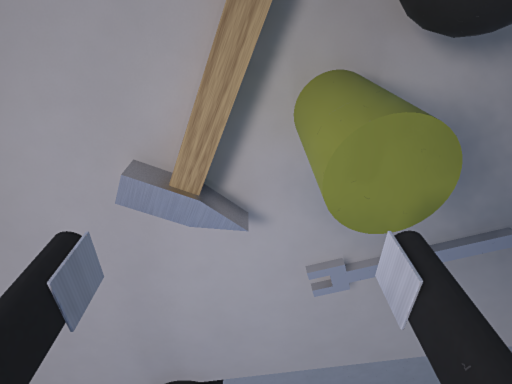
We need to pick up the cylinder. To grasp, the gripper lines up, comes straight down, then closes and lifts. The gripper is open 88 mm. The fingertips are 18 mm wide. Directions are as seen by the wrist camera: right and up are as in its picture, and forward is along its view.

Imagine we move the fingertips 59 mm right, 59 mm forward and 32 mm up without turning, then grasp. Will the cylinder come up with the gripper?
Yes.
